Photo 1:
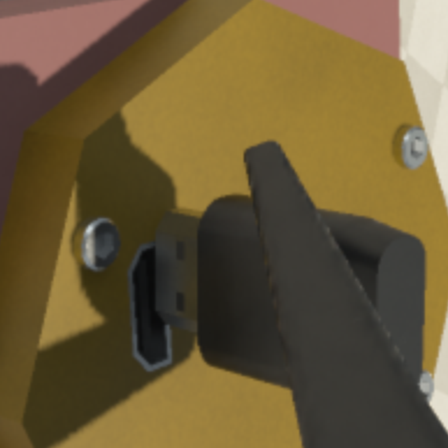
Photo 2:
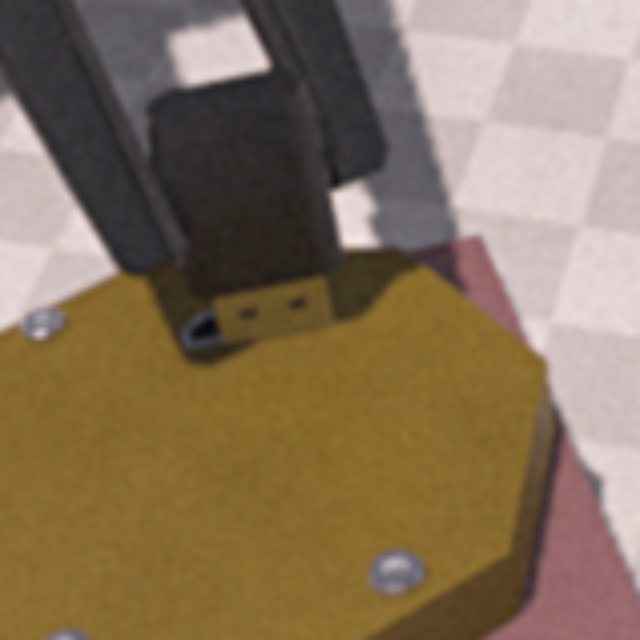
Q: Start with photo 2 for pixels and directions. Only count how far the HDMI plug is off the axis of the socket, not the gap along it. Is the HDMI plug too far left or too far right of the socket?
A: right

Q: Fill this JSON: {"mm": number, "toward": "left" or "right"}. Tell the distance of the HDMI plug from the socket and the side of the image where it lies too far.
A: {"mm": 4.3, "toward": "right"}

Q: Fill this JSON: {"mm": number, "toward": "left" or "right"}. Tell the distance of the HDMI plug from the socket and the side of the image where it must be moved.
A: {"mm": 4.3, "toward": "left"}

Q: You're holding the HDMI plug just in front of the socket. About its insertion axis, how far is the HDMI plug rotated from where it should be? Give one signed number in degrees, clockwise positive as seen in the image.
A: +4.0°

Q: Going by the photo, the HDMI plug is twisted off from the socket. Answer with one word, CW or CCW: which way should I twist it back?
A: CCW

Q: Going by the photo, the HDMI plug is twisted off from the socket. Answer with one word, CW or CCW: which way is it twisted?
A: CW

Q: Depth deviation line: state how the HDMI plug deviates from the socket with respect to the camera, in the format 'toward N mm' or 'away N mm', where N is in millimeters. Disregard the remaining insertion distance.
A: toward 3.2 mm
